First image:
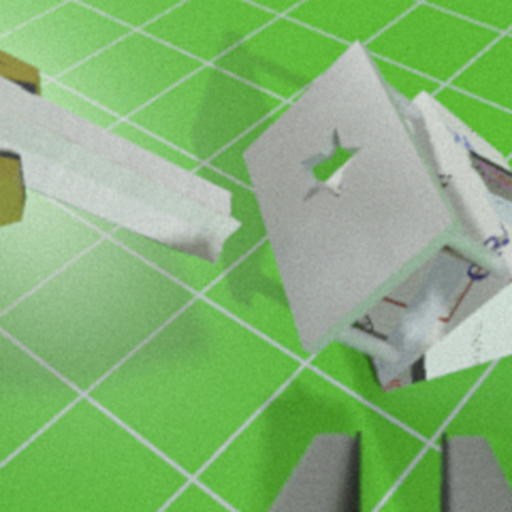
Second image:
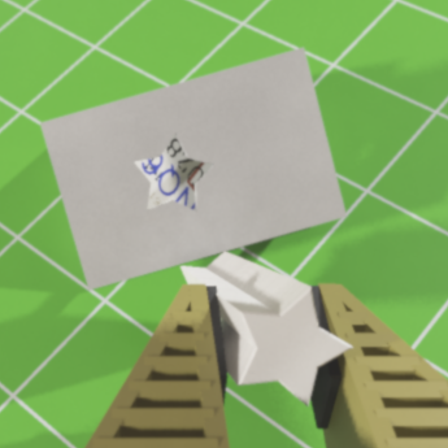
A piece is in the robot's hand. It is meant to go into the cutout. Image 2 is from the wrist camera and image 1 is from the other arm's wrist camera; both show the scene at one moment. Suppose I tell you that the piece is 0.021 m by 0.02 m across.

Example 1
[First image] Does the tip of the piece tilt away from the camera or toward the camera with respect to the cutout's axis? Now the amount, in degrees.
away, 1 deg
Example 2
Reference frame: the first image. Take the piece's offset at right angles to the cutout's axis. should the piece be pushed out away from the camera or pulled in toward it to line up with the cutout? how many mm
pulled in toward the camera, 14.6 mm
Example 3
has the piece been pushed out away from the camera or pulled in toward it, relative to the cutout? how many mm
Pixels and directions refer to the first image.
pushed out away from the camera, 14.6 mm
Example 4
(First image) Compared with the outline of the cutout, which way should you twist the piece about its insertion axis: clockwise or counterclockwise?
Twist it counterclockwise.
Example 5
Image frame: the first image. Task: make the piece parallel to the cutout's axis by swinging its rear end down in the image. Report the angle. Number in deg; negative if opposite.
-1
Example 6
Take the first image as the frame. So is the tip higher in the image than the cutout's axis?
no
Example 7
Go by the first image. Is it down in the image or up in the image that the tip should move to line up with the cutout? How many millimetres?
up, 29.7 mm
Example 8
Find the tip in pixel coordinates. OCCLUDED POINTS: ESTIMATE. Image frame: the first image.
(216, 230)
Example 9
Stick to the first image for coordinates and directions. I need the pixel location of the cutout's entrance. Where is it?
(327, 167)
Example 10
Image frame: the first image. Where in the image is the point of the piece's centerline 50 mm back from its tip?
(46, 152)
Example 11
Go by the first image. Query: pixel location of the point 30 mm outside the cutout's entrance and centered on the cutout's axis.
(243, 114)
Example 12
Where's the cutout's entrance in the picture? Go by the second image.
(173, 176)
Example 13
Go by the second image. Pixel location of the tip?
(211, 288)
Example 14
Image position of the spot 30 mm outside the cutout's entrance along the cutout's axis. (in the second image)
(183, 172)
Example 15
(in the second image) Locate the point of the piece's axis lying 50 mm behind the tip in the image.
(248, 316)
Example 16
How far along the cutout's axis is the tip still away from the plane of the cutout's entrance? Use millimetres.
11.1 mm
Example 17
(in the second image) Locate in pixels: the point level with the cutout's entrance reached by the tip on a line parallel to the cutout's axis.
(207, 284)
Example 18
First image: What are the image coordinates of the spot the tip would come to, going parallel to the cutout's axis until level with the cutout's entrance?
(246, 245)
